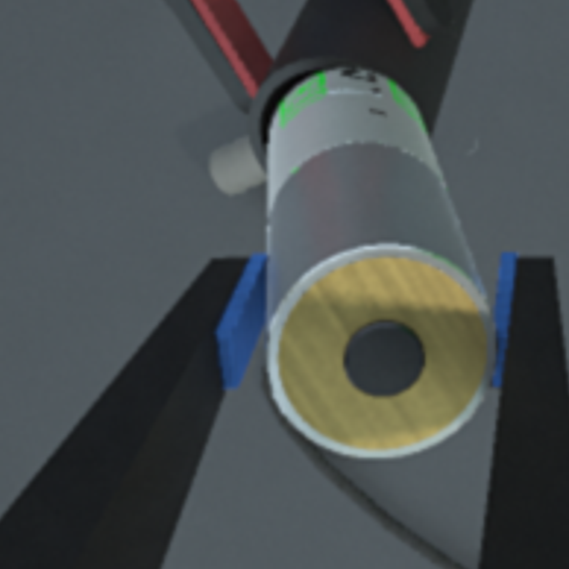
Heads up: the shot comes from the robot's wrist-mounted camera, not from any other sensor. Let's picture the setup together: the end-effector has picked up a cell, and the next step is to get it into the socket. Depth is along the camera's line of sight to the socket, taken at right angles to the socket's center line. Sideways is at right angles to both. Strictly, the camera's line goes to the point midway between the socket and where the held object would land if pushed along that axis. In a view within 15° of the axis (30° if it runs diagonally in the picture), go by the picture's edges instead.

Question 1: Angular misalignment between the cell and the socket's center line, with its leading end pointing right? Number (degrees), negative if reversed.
-8
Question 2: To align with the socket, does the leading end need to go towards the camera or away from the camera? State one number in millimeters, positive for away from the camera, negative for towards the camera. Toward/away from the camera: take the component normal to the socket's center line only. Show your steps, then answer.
Leading end at (347, 143), socket at (336, 137)
Gap along the axis ≈ 3.6 mm
Pushed straight in, it lands at (353, 129)
Its miss has a component of 13.3 px towards the camera
Scale that way ≈ 6.06 px/mm
Offset = 13.3 / 6.06 = 2.2 mm
Final answer: +2.2
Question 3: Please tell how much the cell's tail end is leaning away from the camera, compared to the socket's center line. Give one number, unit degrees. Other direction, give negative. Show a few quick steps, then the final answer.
Leading end at (347, 143)
50 mm back along its center line: (370, 275)
If it were straight, that would be at (251, 382)
The difference has a component of 121.2 px towards the camera
At about 7.35 px/mm, that's 121.2 / 7.35 = 16.5 mm
Its tail end leans asin(16.5 / 50) = 19° that way, so its leading end points away from the camera
Final answer: -19
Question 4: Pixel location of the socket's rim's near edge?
(362, 75)
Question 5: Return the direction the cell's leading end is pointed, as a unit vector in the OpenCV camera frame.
[-0.19, -0.28, 0.94]
